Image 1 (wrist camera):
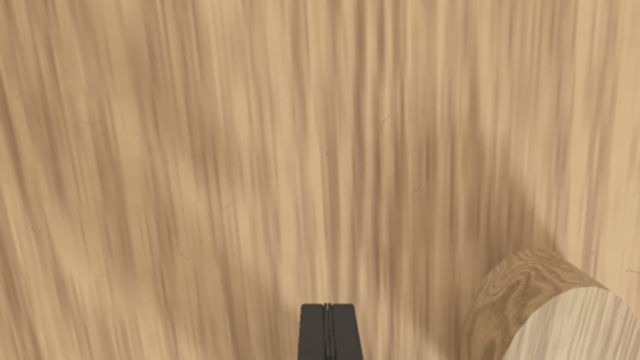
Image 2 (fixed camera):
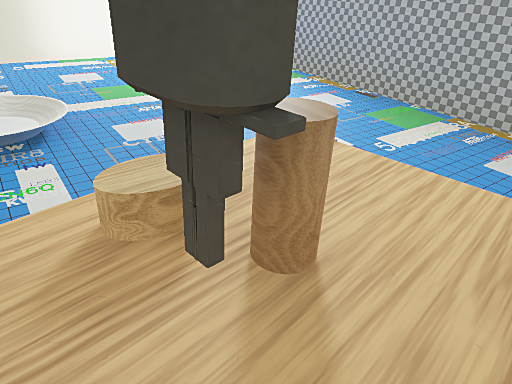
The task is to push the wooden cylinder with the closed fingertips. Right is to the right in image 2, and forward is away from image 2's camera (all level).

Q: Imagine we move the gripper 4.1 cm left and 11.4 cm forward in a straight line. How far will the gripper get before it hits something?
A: About 6.9 cm
